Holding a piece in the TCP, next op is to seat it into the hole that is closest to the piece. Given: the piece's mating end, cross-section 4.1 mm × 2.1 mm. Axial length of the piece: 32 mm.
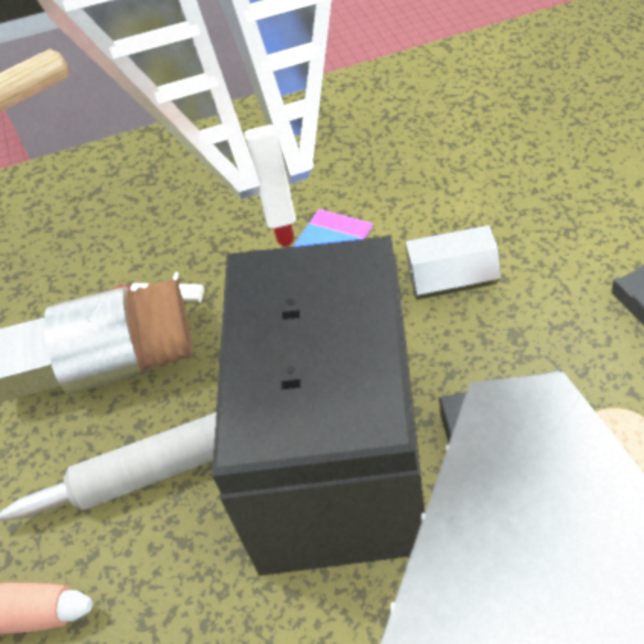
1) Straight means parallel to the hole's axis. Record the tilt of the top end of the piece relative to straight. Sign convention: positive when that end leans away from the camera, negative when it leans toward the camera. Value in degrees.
2°
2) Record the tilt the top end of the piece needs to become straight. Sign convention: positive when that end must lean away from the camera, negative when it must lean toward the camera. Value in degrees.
-2°
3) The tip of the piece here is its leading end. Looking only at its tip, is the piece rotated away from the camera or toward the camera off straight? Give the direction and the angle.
Toward the camera, 2°
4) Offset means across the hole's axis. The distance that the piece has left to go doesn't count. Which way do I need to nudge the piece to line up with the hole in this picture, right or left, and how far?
Left, 3 mm
